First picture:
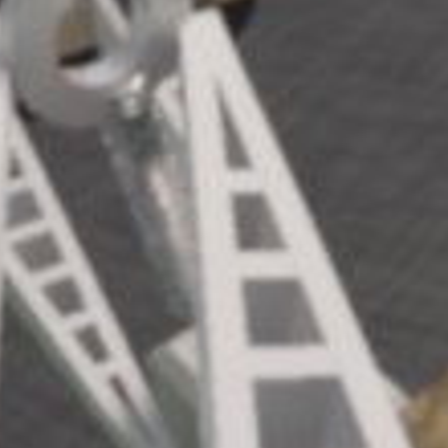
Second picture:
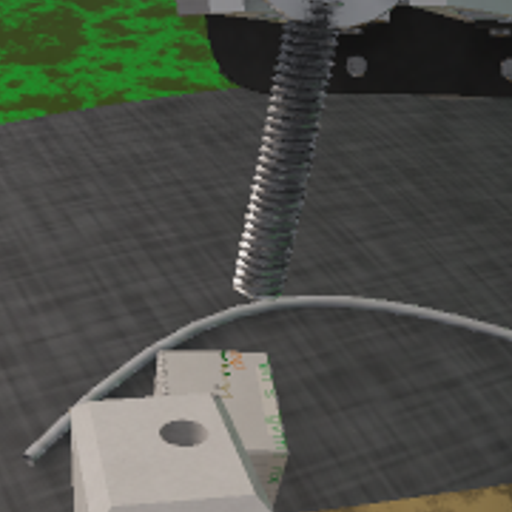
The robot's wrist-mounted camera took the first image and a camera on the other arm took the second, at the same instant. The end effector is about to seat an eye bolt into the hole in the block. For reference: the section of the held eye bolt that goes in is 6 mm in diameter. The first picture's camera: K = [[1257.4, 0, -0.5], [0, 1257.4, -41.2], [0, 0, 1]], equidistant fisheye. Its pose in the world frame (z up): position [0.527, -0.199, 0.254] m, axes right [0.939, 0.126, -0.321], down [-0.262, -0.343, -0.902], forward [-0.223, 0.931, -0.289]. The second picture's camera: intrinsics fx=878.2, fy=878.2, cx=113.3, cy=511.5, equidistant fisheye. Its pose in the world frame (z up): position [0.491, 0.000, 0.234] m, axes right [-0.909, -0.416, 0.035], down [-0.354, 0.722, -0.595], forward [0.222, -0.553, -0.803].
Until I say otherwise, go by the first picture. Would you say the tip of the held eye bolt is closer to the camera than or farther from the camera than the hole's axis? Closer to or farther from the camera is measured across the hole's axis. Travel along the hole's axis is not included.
closer

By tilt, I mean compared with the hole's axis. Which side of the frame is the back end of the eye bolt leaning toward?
Left

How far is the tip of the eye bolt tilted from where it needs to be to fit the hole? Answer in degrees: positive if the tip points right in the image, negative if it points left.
+8°
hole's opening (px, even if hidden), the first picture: (268, 391)
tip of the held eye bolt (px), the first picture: (194, 303)
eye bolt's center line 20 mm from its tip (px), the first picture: (151, 182)
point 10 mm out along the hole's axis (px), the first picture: (264, 342)
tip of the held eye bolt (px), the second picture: (257, 289)
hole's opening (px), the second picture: (184, 433)
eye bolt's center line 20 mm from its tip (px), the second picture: (292, 126)
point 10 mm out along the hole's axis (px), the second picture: (187, 363)
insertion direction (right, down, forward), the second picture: [0.01, 0.80, 0.61]
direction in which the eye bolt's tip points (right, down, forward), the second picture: [-0.11, 0.75, 0.65]
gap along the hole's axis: 0.0207 m
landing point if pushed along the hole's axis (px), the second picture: (244, 440)
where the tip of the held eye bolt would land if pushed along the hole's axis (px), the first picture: (208, 407)

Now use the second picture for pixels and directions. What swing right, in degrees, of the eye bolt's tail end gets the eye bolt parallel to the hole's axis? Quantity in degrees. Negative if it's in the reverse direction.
-7

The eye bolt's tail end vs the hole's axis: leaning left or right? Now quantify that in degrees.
7° right
